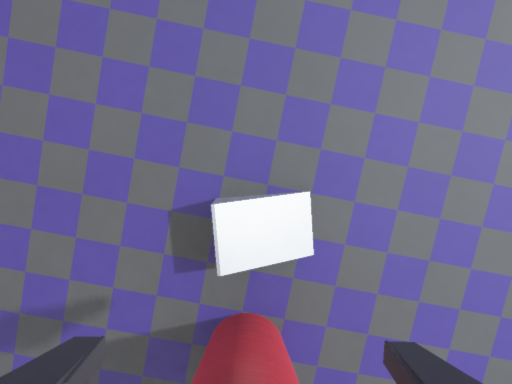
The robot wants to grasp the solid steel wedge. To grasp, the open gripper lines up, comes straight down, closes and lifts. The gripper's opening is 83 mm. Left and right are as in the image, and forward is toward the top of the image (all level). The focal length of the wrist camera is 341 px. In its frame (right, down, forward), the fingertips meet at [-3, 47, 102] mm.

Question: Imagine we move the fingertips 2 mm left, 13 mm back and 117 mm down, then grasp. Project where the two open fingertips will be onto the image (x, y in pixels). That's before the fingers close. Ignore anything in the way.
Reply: [180, 265] and [309, 267]

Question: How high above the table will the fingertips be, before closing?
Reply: 16 mm

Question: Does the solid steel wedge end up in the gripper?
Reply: No.

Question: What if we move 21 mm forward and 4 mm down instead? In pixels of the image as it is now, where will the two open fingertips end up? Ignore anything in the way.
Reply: [108, 275] and [381, 280]

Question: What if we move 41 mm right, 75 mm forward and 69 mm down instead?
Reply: [246, 117] and [418, 122]
